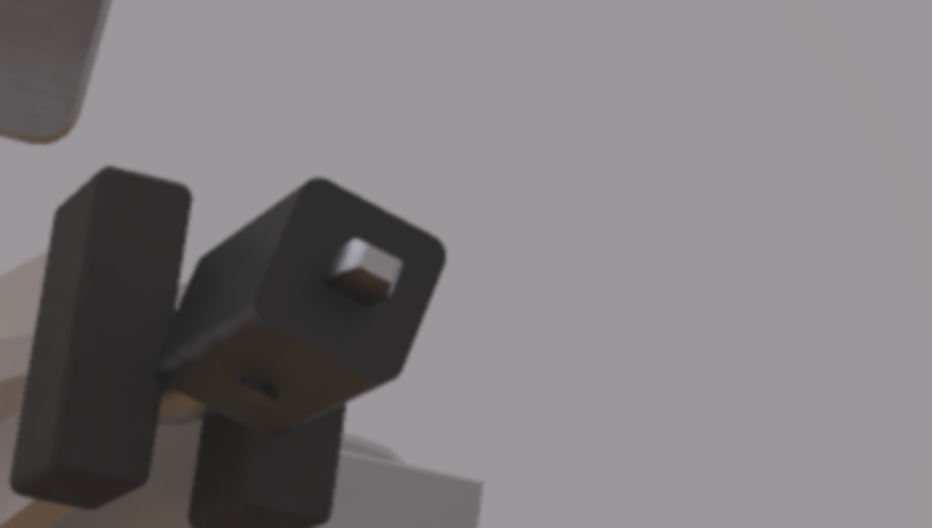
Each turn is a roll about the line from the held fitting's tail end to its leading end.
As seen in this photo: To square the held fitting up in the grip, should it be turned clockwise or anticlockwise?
anticlockwise
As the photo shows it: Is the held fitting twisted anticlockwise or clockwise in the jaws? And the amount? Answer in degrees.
clockwise, 14 deg
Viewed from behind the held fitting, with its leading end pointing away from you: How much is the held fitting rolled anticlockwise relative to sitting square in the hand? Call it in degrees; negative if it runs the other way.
14
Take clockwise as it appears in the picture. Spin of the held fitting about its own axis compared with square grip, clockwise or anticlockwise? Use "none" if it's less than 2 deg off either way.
clockwise
